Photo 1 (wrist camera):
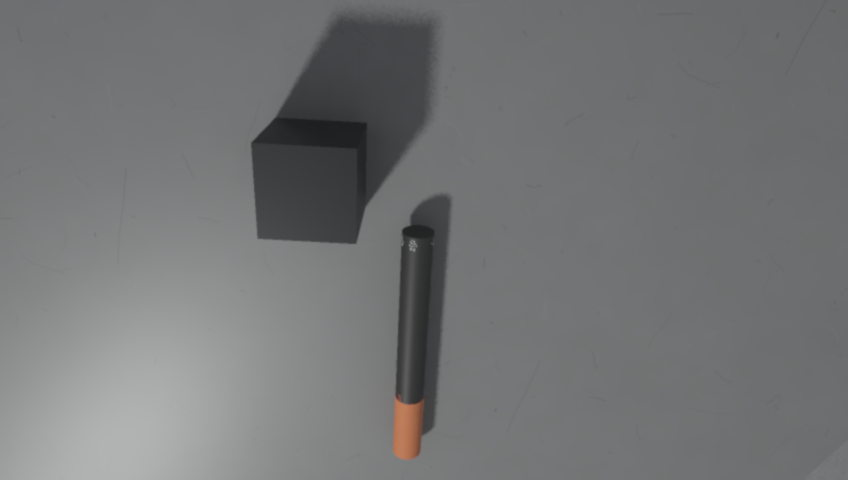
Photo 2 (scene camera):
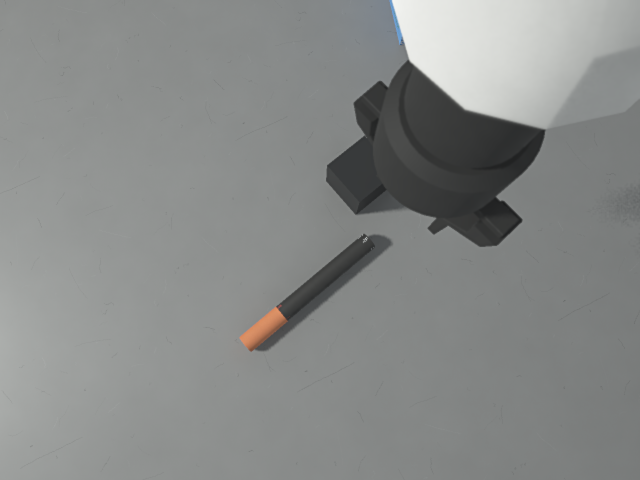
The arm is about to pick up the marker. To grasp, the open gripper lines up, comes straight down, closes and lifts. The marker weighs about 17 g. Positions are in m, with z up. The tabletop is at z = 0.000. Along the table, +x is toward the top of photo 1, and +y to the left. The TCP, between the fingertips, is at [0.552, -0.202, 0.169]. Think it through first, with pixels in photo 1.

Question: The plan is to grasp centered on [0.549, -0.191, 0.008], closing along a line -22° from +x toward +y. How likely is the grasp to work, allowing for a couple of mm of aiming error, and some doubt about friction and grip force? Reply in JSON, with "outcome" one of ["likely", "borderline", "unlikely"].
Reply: Open fingertips: [407, 266] and [435, 203]
Their height above the table: 0.008 m
Way in: a finger hits the marker at [415, 285].
Answer: {"outcome": "unlikely"}
